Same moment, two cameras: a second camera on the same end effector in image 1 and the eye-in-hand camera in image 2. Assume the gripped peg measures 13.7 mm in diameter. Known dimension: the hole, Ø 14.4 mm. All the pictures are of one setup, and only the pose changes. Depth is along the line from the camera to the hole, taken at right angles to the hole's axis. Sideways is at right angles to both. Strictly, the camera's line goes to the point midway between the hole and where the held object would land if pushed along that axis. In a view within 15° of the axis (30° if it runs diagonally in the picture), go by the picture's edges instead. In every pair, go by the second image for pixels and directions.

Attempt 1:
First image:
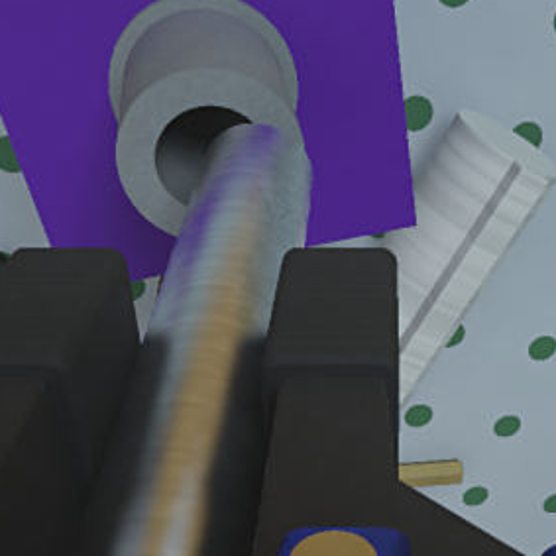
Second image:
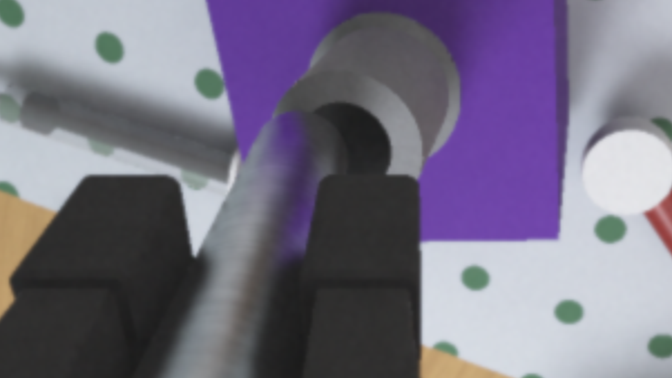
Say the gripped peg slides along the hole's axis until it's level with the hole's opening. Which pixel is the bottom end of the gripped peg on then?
[310, 144]

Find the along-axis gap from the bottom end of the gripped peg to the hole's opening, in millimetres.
4.9

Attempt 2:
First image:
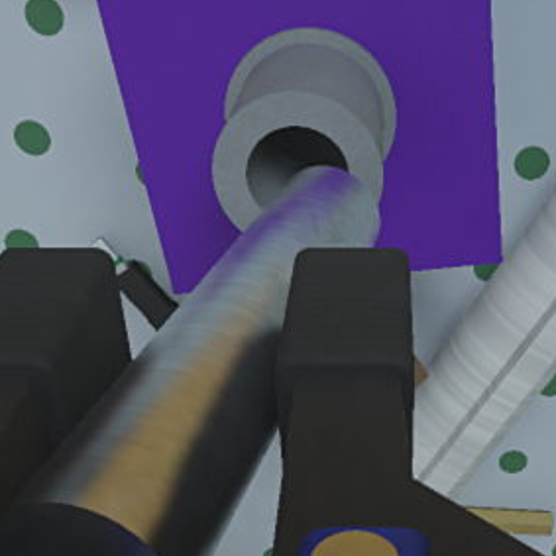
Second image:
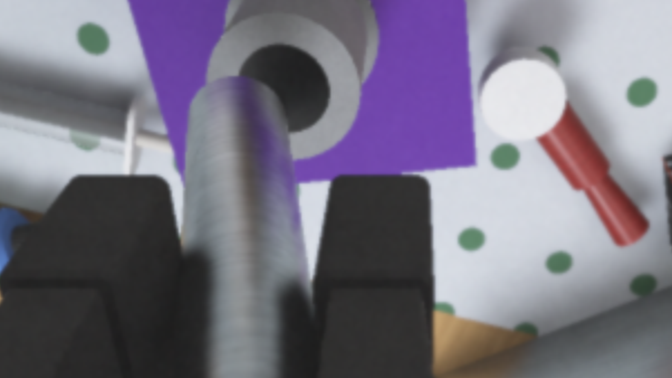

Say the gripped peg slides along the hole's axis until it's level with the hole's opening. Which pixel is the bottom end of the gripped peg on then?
[252, 87]

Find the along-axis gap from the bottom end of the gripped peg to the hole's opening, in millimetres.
13.2

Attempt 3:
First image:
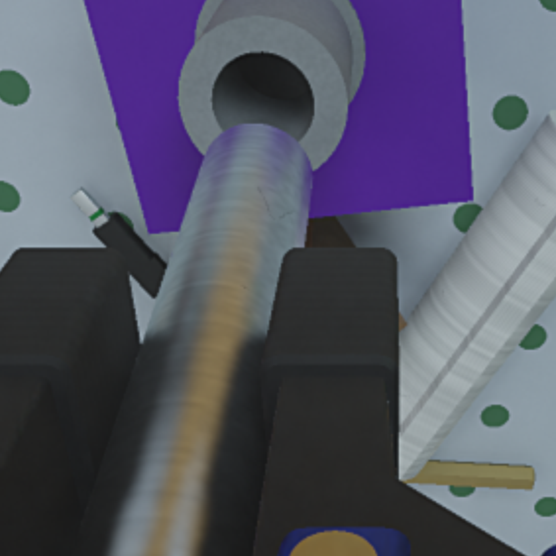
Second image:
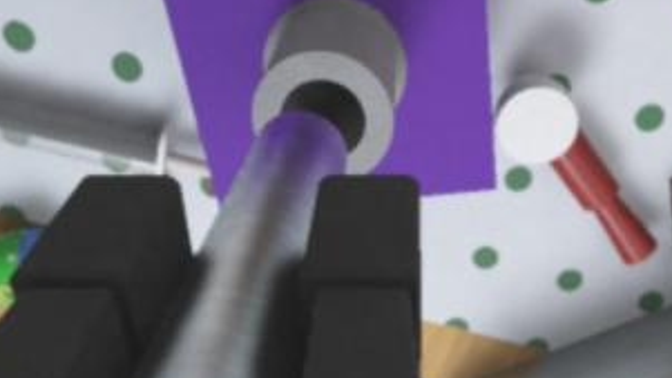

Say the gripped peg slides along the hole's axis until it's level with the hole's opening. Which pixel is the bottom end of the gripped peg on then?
[314, 106]

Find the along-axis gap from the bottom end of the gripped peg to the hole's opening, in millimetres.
19.7

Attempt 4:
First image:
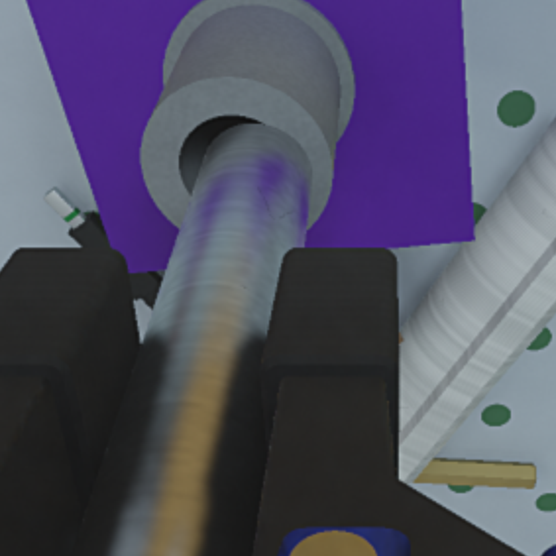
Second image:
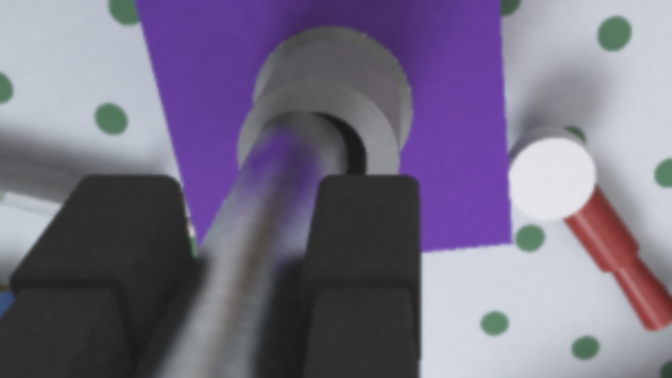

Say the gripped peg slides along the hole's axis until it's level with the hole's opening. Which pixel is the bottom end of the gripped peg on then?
[301, 156]

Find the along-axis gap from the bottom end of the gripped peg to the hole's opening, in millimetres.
0.2
